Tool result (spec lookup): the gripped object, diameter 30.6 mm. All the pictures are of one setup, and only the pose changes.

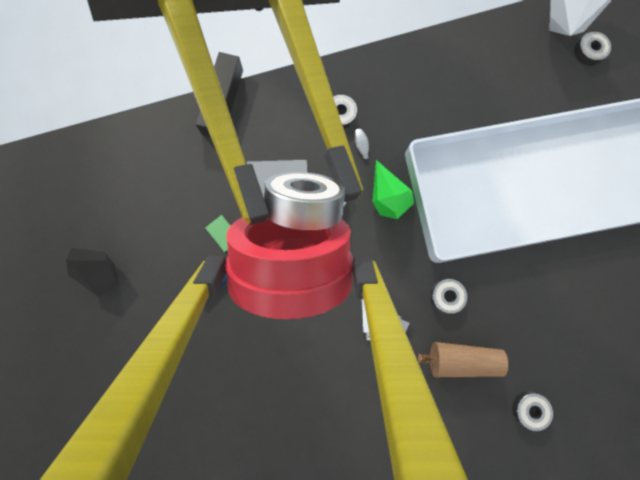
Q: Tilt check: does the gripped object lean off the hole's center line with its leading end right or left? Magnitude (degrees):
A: left, 5.7°

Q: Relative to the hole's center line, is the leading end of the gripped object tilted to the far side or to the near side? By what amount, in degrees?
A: far side, 1.5°

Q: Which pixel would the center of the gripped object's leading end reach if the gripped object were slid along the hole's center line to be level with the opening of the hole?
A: (303, 223)

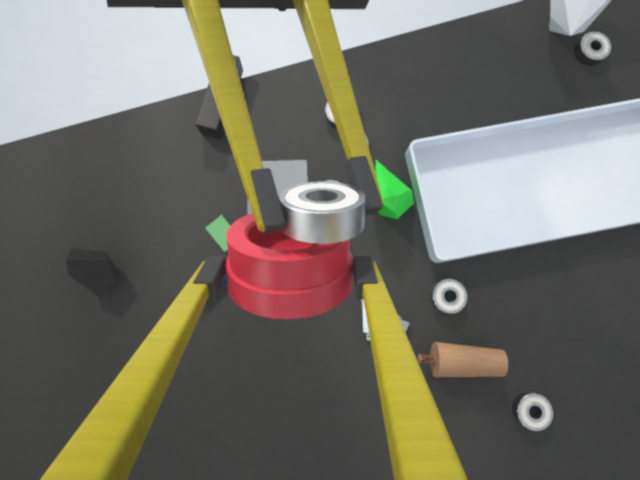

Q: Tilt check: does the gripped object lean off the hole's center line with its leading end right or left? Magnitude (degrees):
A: 0.0°

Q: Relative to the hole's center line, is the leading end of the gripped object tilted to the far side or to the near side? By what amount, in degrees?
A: 0.0°

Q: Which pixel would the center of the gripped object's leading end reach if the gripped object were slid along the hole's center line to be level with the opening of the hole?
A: (321, 238)

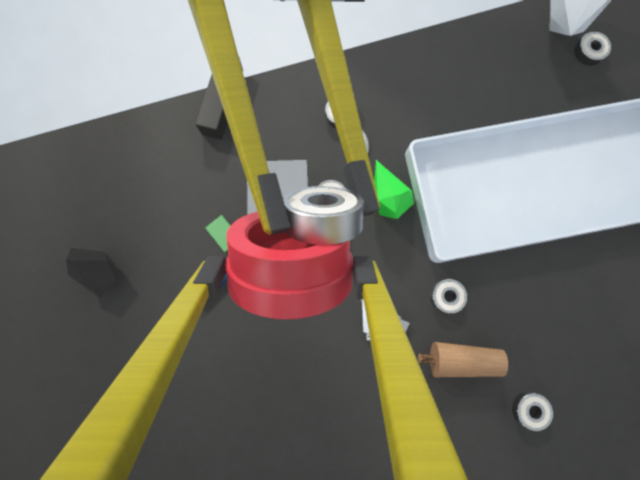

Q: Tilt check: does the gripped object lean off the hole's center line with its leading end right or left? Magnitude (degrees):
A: left, 0.1°

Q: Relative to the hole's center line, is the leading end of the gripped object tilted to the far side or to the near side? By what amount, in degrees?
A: far side, 0.2°

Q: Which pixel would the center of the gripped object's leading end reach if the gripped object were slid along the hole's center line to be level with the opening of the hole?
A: (322, 227)

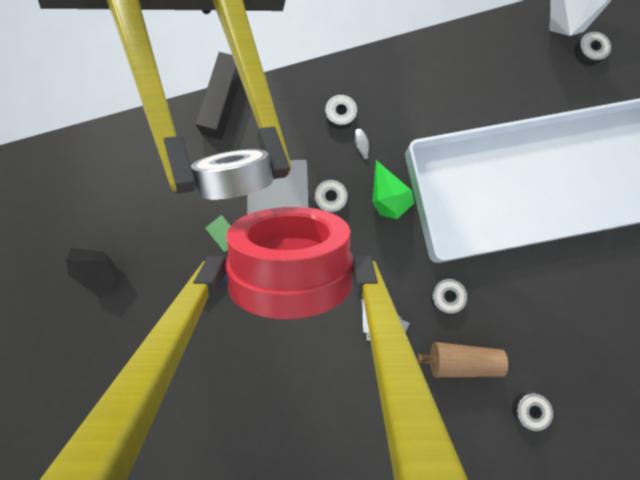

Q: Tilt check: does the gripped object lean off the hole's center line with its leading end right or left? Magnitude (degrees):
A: right, 7.2°

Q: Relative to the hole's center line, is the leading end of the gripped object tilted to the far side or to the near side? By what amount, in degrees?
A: near side, 3.6°

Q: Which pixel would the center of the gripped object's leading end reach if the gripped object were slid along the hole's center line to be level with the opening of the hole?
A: (238, 214)

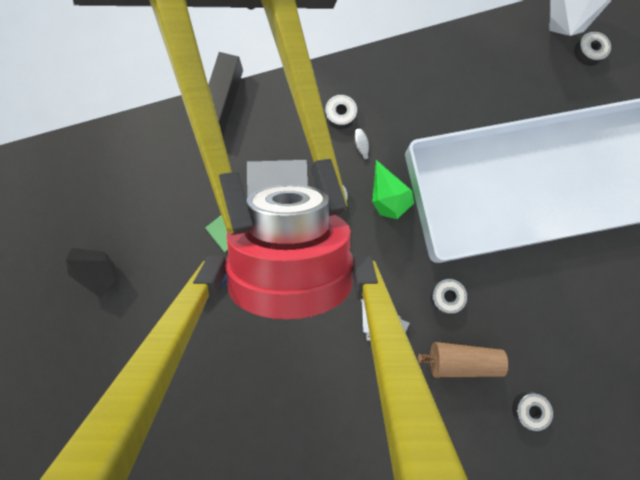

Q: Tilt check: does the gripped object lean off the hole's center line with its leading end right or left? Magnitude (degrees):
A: 0.0°

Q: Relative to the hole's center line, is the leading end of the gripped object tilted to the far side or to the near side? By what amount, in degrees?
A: 0.0°

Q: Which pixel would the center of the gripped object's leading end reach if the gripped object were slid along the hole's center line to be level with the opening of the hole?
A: (288, 229)

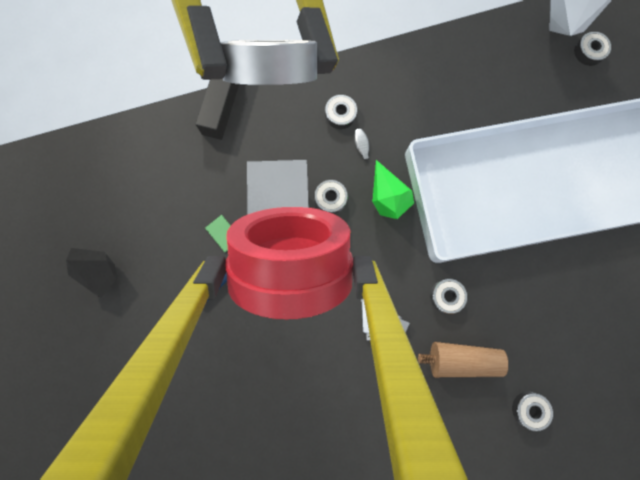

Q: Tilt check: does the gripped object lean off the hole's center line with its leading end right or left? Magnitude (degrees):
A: 0.0°

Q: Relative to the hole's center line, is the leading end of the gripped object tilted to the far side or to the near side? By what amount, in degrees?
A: 0.0°

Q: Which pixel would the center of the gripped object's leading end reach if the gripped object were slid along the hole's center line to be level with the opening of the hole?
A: (277, 229)

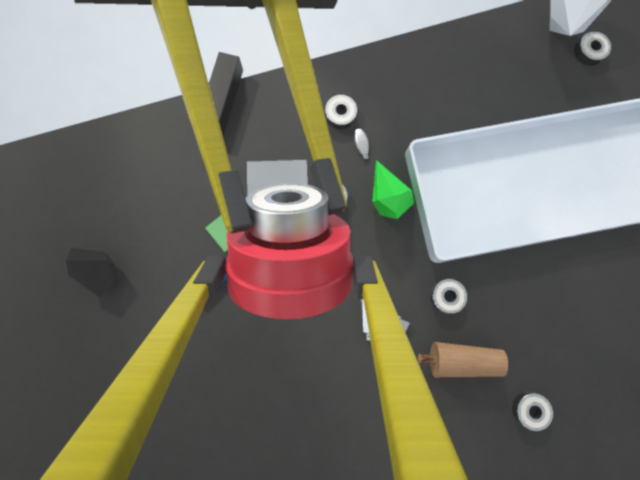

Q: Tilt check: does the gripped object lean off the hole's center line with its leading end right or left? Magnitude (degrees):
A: right, 0.7°

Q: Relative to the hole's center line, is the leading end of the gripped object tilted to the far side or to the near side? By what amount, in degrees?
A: far side, 0.2°

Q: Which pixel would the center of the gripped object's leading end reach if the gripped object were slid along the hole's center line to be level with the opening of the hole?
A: (288, 229)

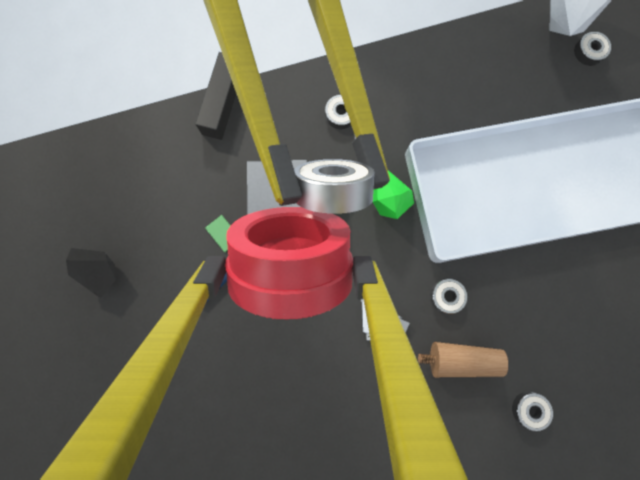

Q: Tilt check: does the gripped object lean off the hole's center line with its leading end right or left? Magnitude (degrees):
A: 0.0°

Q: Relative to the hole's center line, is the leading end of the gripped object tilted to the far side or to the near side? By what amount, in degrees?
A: 0.0°

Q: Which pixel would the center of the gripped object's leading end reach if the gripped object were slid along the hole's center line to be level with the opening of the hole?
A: (333, 221)
